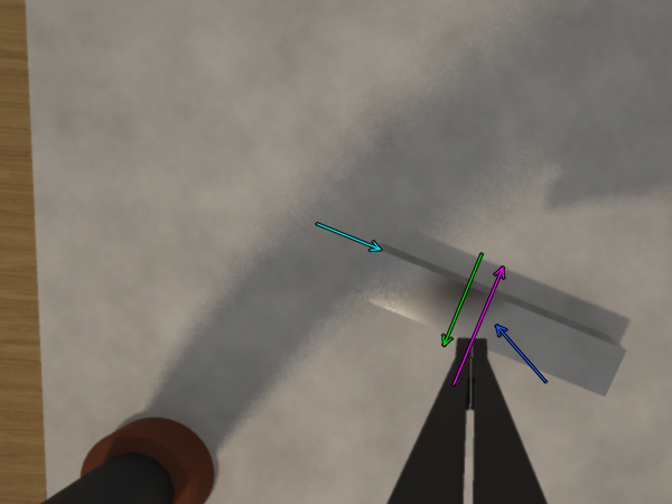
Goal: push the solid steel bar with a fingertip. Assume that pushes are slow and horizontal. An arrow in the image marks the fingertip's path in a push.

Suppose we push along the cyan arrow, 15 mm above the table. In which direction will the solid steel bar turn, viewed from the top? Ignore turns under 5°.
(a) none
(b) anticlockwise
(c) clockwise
a
